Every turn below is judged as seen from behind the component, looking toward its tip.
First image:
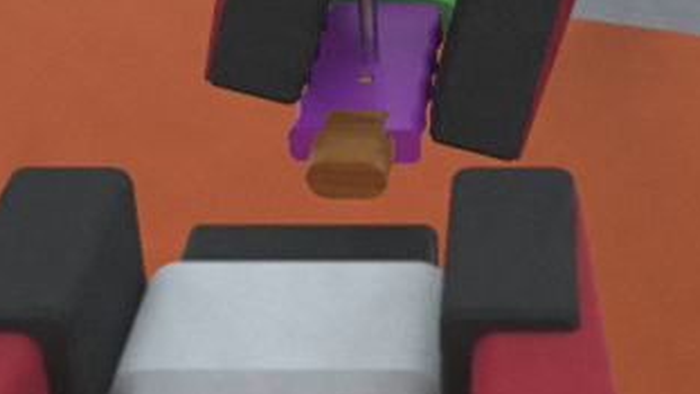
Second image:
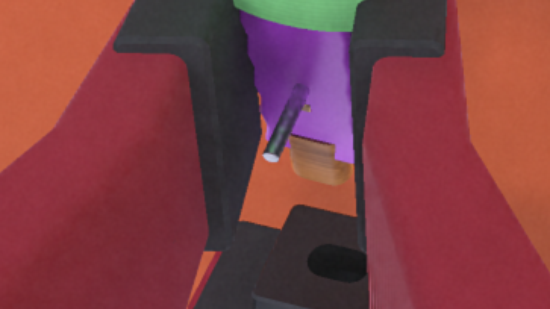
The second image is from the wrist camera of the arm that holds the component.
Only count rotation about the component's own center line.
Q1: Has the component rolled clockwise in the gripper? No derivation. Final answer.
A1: yes
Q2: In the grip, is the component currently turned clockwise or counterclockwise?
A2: clockwise
